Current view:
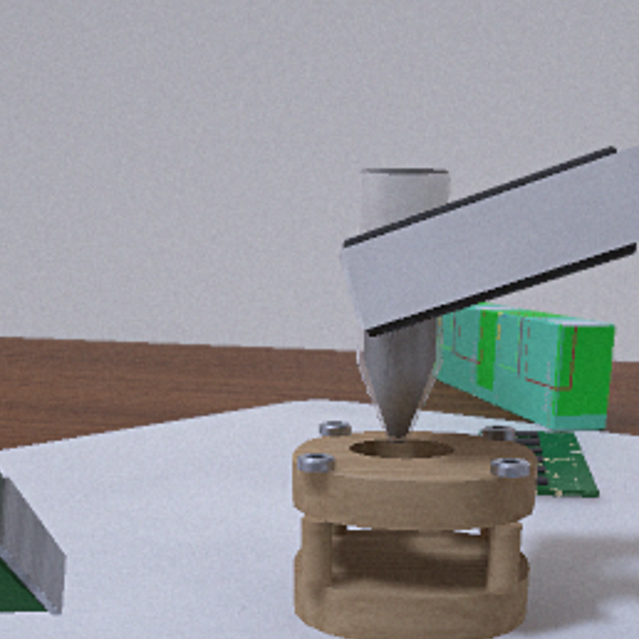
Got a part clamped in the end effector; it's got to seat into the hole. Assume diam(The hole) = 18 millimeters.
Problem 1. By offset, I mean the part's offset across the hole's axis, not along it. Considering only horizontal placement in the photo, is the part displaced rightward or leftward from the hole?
It's displaced leftward.

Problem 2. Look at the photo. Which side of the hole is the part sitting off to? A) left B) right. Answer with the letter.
A
